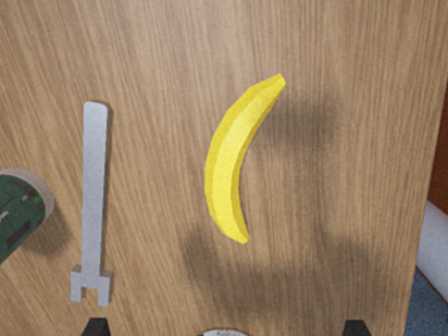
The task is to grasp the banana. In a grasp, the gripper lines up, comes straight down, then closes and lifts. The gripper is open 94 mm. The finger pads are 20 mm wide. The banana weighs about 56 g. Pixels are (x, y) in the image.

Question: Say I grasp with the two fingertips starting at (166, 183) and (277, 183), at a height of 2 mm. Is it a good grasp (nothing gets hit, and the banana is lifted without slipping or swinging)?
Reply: Yes.
